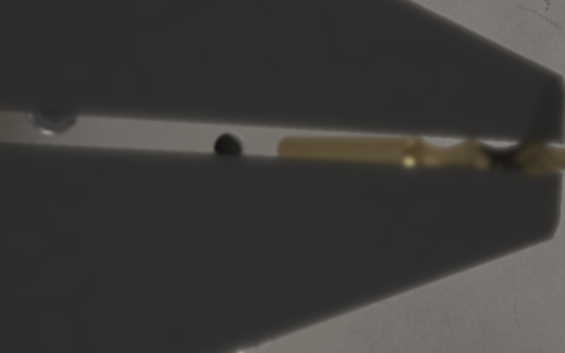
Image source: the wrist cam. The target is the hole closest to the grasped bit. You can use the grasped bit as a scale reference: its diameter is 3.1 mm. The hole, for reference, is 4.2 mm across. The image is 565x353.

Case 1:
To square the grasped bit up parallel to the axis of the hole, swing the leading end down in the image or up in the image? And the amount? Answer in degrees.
Up, 1°
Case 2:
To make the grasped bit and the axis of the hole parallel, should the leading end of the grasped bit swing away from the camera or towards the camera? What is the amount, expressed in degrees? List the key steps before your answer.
If it were straight, the grasped bit would be seen about 22° from end-on
It's seen about 29° from end-on
Its tail end leans 29 - 22 = 7° away from the camera, so its leading end points towards the camera
=> Away, 7°
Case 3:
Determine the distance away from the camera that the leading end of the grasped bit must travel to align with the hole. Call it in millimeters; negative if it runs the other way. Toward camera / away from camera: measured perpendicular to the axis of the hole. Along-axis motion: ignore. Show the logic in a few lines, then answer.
Leading end at [287, 150], hole at [229, 147]
Gap along the axis ≈ 24.7 mm
Pushed straight in, it lands at [220, 145]
Its miss has a component of 8.9 px towards the camera
Scale that way ≈ 7.01 px/mm
Offset = 8.9 / 7.01 = 1.3 mm
=> 1.3
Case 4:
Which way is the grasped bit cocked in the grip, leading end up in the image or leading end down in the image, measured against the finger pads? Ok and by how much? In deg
Down, 1°
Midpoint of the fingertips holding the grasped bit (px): [547, 157]
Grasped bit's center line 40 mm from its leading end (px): [520, 156]
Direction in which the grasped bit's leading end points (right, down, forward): [-0.53, -0.04, 0.85]
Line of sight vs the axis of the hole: 19°
